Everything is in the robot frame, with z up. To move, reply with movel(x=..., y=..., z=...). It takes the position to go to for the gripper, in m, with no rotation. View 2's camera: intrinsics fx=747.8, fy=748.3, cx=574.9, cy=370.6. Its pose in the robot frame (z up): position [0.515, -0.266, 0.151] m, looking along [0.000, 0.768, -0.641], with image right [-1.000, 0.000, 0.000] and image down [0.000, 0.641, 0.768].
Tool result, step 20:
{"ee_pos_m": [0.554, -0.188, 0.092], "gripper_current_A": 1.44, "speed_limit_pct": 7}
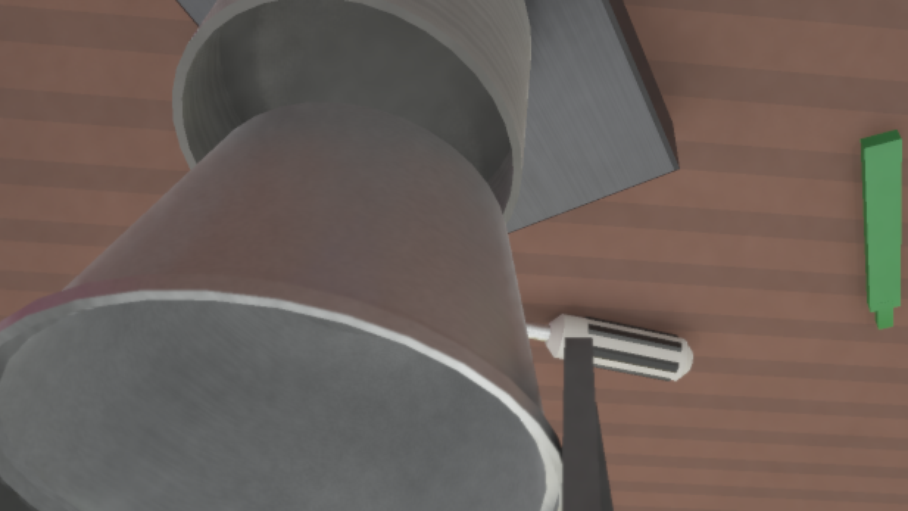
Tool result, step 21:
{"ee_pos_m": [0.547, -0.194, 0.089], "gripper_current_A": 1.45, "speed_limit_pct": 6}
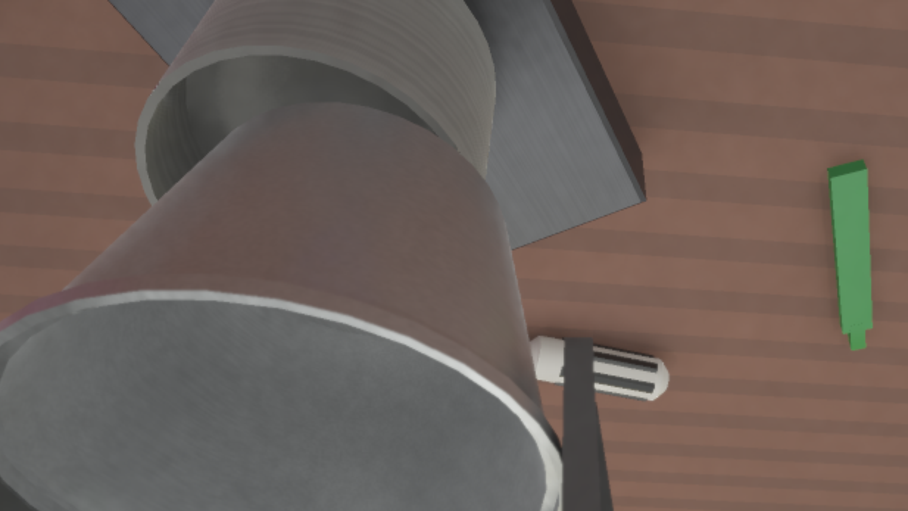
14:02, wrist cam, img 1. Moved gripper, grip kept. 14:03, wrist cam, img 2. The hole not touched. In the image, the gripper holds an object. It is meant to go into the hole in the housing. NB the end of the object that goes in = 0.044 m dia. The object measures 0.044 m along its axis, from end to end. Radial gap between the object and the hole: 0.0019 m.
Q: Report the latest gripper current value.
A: 1.45 A
